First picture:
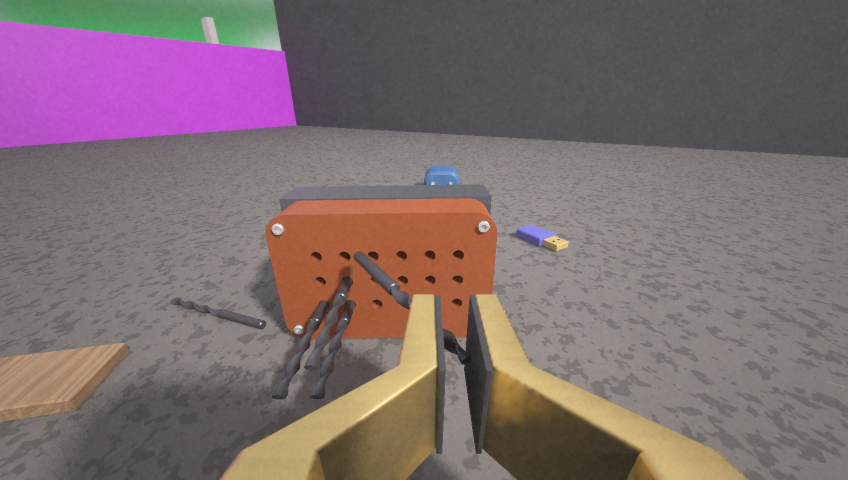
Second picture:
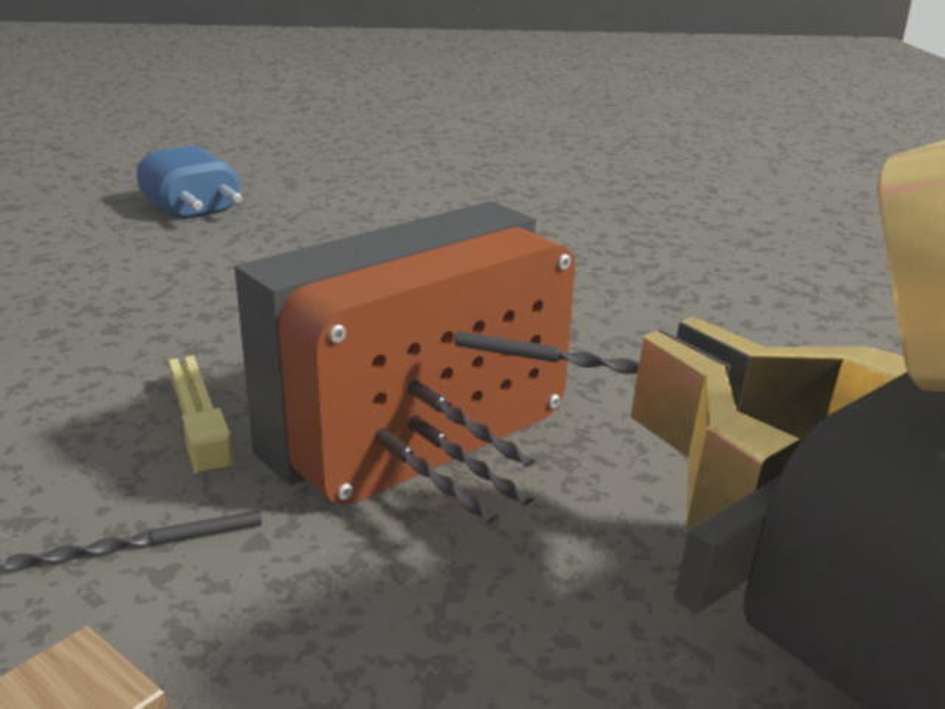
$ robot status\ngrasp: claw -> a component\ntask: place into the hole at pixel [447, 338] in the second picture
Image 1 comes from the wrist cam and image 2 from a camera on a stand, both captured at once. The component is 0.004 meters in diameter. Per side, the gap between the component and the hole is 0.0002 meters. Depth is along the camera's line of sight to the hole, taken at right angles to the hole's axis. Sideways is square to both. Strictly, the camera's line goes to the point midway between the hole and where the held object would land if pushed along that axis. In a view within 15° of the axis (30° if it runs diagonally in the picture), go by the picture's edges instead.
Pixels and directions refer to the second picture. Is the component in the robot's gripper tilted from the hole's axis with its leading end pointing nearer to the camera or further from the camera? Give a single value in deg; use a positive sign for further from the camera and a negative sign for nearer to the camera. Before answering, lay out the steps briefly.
If it were straight, the component would be seen about 46° from end-on
It's seen about 74° from end-on
Its rear end leans 74 - 46 = 28° further from the camera, so its leading end points nearer to the camera
Final answer: -28
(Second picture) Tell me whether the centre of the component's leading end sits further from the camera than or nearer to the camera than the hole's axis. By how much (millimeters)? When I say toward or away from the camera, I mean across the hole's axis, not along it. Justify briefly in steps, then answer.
The second picture: leading end at [456, 338], hole at [447, 338]
The first picture: leading end at [358, 255], hole at [372, 256]
Let g be the gap along the axis, d the offset away from the second picture's camera, and s the offset downward in the second picture
s ≈ -1.2 mm
In the second picture it looks 2.0 mm out along the axis: 0.72 g + 0.7 d = 2.0
In the first picture it looks -5.0 mm across the axis (right is positive): 0.95 d - 0.31 s = -5.0
Solving: g = 8.3 mm, d = -5.7 mm
Final answer: nearer, 5.7 mm
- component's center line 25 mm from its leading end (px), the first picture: [391, 286]
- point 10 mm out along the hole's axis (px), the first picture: [368, 268]
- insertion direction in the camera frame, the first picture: [0.00, -0.40, 0.92]
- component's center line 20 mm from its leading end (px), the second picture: [531, 350]
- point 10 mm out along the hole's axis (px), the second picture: [470, 352]
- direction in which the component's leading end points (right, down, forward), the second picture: [-0.96, -0.16, 0.25]
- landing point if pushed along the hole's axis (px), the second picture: [436, 327]
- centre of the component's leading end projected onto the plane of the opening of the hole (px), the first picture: [362, 246]
